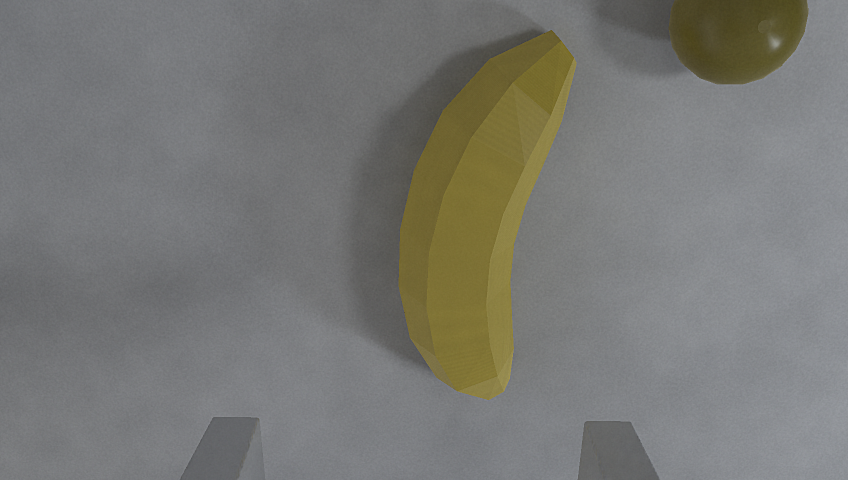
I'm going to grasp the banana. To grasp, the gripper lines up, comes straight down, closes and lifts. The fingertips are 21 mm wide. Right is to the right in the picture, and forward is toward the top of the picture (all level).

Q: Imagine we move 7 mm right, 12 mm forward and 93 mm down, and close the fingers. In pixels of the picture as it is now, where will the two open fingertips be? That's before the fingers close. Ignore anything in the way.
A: [350, 219] and [543, 222]

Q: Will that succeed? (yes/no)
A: yes

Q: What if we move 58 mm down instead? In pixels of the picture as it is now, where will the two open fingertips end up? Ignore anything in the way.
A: [311, 313] and [534, 315]

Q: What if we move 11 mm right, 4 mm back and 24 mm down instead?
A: [341, 403] and [608, 406]
